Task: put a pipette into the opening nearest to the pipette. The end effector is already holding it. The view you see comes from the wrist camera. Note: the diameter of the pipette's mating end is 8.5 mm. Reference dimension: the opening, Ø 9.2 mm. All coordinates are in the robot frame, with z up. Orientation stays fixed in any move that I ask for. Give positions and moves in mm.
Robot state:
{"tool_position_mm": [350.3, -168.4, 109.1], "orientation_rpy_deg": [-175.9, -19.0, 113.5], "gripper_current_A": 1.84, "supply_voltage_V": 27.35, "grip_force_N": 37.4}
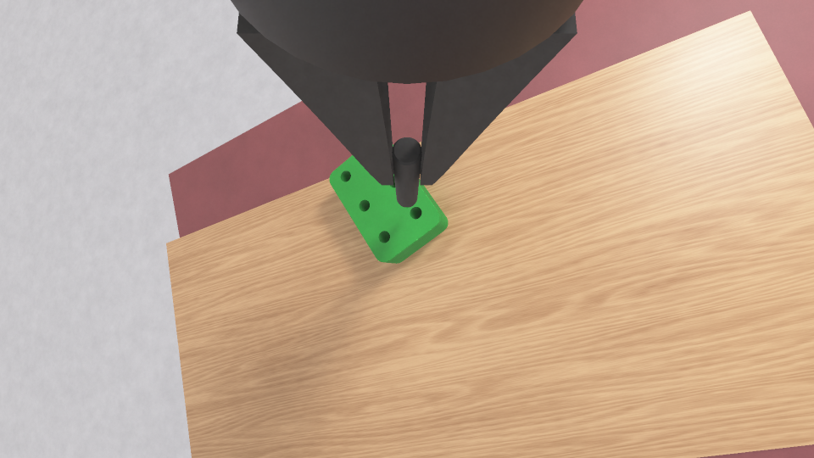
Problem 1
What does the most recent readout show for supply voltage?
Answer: 27.35 V
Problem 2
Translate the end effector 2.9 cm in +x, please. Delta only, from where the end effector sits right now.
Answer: [29.0, 0.0, 0.0]
